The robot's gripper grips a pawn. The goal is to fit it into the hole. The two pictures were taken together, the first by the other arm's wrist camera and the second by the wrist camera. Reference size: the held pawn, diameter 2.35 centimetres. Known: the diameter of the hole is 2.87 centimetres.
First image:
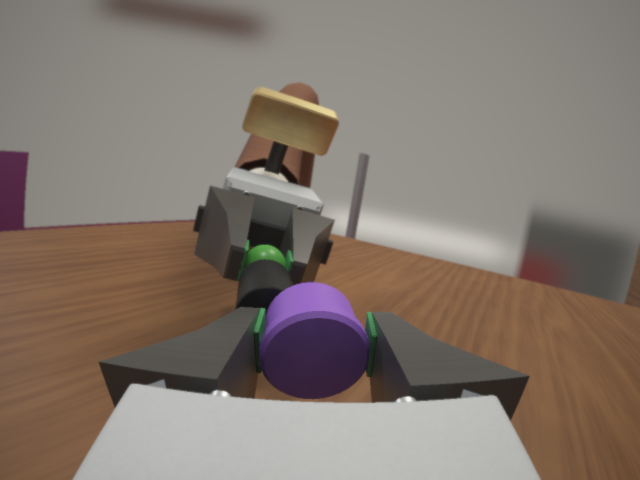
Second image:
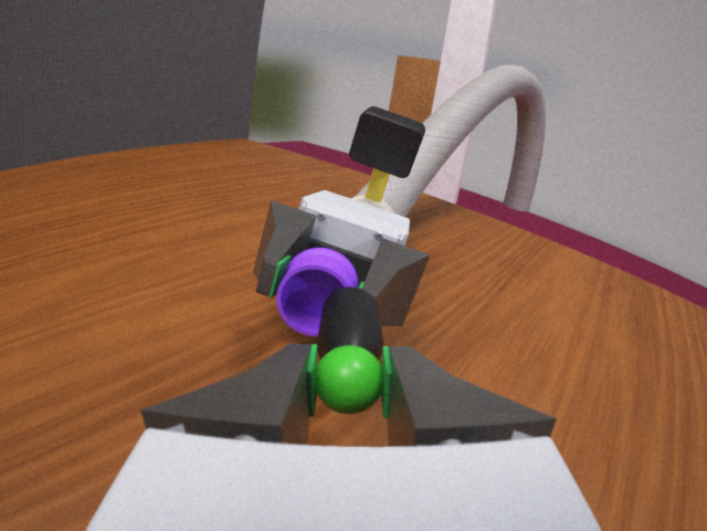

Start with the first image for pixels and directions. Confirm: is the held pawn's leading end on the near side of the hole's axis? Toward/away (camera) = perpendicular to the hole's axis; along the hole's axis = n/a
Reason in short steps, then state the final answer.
The first image: leading end at (266, 315), hole at (309, 322)
The second image: leading end at (350, 312), hole at (314, 302)
Let g be the gap along the axis, d the offset away from the first image's camera, and s the offset to the right in the first image
s ≈ -15.6 mm
In the first image it looks 4.6 mm out along the axis: 0.53 g - 0.84 d - 0.09 s = 4.6
In the second image it looks -1.1 mm out along the axis: 0.4 g + 0.92 d + 0.02 s = -1.1
Solving: g = 2.8 mm, d = -2.1 mm
Answer: yes
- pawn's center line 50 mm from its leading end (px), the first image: (264, 265)
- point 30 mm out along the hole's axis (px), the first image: (304, 286)
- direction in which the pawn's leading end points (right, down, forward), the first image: [0.16, 0.31, -0.94]
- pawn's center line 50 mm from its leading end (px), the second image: (349, 383)
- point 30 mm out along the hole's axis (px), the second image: (302, 333)
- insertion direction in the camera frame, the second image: [0.05, -0.29, 0.96]
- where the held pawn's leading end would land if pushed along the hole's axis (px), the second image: (351, 310)
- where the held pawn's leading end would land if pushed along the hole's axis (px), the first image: (266, 319)
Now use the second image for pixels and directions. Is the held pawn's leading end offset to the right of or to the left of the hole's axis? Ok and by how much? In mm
right, 15.7 mm
